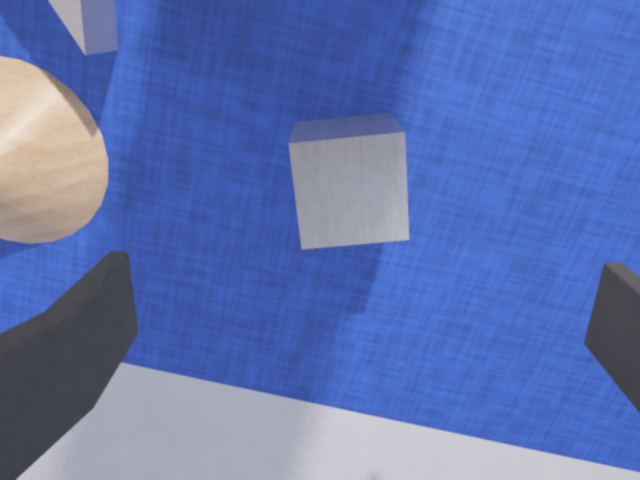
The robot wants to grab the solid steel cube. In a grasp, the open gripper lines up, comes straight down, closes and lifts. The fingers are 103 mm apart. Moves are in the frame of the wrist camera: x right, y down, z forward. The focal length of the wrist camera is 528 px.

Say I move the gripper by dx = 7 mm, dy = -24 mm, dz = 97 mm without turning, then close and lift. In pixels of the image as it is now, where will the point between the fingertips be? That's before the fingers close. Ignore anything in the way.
[361, 213]

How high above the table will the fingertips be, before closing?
19 mm

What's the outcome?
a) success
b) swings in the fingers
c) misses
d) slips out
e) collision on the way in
a

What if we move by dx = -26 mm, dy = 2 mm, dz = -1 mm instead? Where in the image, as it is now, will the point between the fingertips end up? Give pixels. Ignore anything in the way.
[246, 309]

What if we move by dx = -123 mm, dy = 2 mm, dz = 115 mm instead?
[64, 275]
